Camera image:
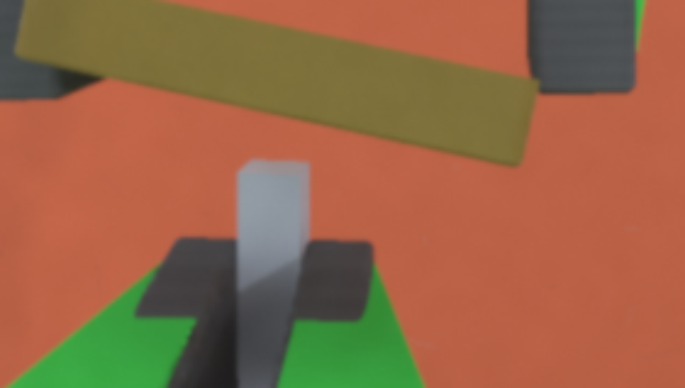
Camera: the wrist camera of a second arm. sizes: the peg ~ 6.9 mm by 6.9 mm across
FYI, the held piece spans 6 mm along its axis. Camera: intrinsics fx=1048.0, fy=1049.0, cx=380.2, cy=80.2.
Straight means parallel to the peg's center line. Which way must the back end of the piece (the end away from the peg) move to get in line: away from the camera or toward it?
Toward it

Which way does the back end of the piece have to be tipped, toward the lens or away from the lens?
Toward the lens

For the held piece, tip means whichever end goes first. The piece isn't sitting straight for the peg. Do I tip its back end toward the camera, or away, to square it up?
Toward

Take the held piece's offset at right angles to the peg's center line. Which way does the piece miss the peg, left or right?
right

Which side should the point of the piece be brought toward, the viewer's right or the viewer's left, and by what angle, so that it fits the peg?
The viewer's right, 11°

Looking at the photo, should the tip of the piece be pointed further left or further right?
It should be pointed further right.

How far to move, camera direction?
25.0 mm away from the camera.

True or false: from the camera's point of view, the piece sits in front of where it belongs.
True

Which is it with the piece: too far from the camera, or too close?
Too close to the camera, 25.0 mm.
